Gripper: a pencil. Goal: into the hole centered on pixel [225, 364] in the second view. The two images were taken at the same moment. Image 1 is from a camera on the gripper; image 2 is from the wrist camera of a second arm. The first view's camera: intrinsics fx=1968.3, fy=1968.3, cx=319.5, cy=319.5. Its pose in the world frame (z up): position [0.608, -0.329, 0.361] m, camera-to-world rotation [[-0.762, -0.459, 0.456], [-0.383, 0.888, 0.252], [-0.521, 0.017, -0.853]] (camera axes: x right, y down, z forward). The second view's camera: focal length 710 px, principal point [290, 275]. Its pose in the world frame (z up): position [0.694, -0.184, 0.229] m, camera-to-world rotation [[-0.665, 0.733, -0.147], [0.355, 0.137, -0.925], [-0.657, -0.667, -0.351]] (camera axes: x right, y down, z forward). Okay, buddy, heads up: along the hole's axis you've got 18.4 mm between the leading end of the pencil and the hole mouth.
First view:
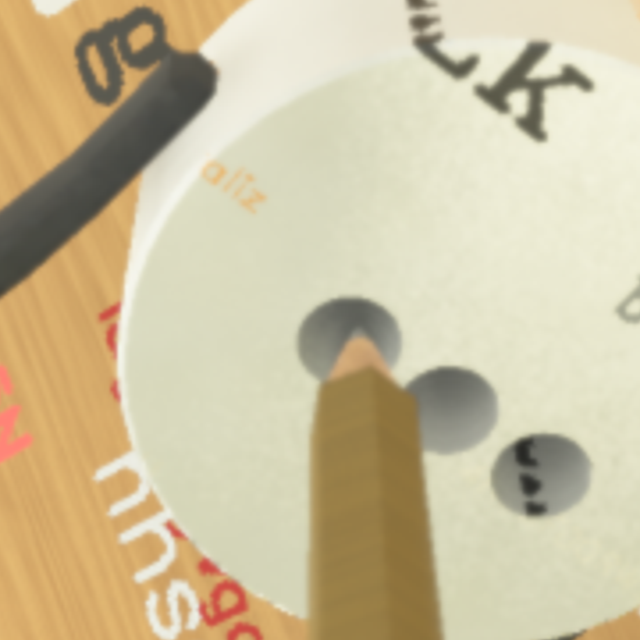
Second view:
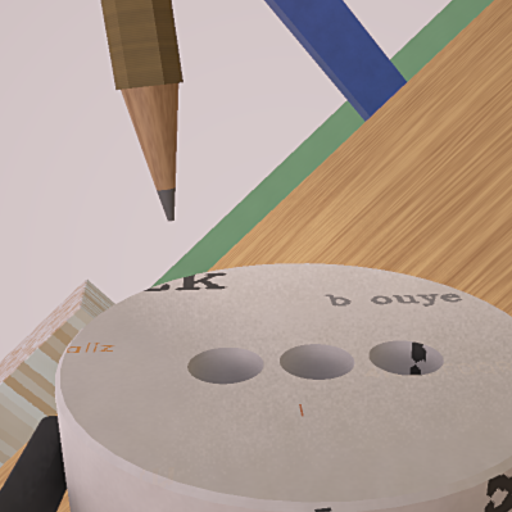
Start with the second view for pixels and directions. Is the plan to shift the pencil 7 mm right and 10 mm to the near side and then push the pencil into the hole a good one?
No. Tilt the pencil's tail end 6° right and 6° to the near side, pivoting on its leading end. Then make that move, and guide it straight in.
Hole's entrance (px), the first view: [349, 343]
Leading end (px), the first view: [358, 333]
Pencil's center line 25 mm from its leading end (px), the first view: [364, 450]
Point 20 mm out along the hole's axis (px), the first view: [355, 453]
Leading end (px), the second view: [171, 220]
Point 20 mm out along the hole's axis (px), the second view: [221, 228]
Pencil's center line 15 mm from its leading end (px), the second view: [154, 113]
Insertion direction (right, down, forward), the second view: [-0.01, 0.93, 0.36]
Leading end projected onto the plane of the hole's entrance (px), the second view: [177, 337]
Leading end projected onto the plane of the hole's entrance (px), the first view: [352, 239]
